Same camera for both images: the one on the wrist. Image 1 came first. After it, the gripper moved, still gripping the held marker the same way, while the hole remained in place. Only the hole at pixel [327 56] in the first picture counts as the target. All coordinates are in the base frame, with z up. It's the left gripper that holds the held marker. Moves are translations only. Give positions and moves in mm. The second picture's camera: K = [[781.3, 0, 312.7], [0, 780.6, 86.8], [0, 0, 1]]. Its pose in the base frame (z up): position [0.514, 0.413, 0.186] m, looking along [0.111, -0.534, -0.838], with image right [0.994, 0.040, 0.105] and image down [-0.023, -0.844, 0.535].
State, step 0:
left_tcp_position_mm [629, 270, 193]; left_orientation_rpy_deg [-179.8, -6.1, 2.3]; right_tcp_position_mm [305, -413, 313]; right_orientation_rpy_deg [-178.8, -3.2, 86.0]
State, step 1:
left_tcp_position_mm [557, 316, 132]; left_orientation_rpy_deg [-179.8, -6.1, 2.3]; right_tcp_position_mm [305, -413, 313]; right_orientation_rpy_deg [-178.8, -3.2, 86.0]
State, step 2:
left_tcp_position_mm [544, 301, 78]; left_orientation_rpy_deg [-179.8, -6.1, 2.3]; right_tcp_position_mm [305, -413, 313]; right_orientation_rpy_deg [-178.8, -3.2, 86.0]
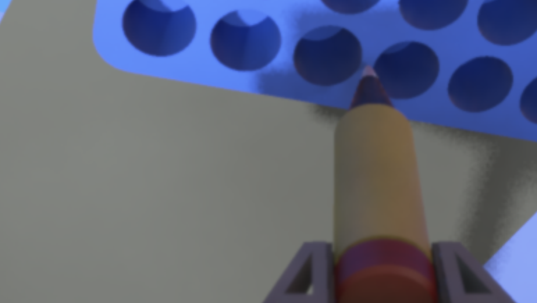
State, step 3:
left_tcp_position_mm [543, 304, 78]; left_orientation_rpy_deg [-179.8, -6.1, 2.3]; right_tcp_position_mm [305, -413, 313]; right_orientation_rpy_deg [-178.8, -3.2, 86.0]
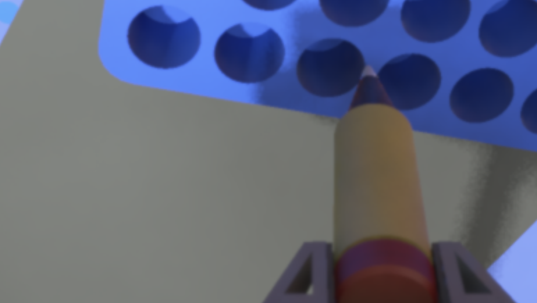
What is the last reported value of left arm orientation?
[-179.8, -6.1, 2.3]

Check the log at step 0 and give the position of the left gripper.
[629, 270, 193]
